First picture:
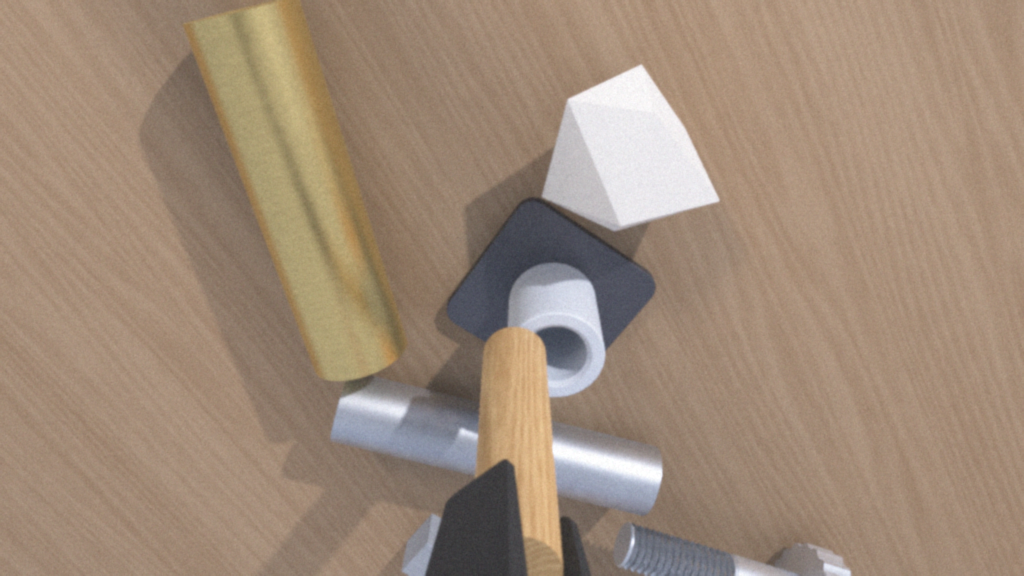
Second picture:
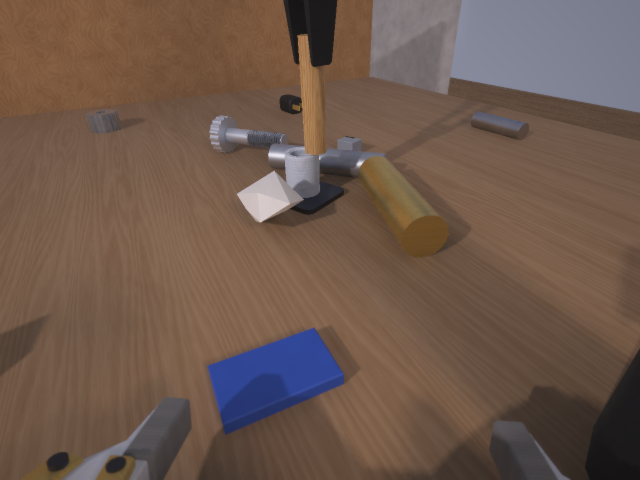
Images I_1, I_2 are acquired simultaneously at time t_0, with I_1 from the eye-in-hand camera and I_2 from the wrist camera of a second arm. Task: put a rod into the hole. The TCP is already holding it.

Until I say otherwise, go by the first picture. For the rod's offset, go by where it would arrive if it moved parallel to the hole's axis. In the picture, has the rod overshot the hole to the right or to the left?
It has overshot to the left.
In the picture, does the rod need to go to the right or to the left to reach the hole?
It needs to go to the right.
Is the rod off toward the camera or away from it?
toward
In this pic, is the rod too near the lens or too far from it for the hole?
Too near
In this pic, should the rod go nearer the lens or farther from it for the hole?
Farther
